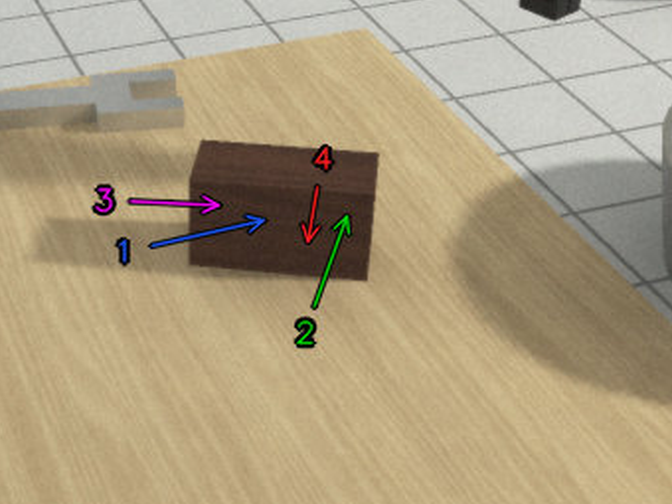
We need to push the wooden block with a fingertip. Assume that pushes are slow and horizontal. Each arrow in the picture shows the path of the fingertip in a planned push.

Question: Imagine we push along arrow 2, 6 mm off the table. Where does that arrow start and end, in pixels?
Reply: From (314, 306) to (346, 216)

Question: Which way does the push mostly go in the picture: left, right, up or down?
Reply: up

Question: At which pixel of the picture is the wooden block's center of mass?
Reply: (283, 209)

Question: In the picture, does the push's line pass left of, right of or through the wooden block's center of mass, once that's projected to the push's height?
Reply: Right of it

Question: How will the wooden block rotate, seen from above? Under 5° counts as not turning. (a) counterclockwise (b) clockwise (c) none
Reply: a
